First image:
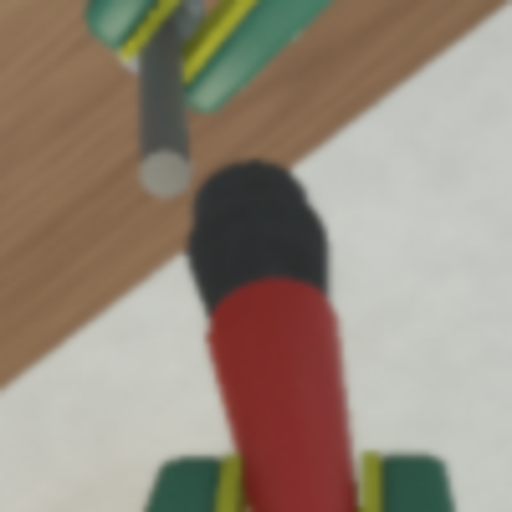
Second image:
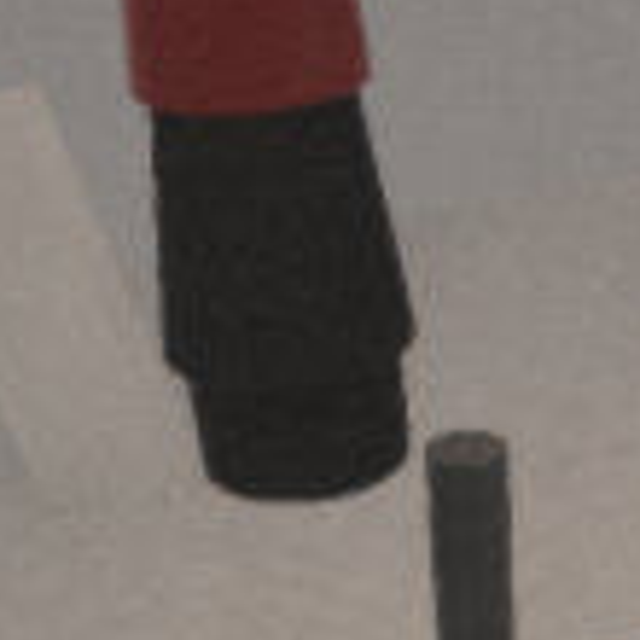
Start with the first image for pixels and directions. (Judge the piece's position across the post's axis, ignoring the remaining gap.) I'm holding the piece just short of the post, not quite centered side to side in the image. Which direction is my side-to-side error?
Rightward.
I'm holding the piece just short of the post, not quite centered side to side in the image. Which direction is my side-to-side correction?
Leftward.
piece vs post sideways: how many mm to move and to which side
9 mm, left
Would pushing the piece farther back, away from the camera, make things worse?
Yes
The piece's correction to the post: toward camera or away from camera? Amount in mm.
Toward camera, 5 mm.
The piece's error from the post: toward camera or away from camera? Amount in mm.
Away from camera, 5 mm.
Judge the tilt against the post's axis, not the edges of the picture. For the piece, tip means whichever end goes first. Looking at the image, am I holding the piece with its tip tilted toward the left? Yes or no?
Yes
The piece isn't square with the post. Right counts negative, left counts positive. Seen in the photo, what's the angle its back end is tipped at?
-2°
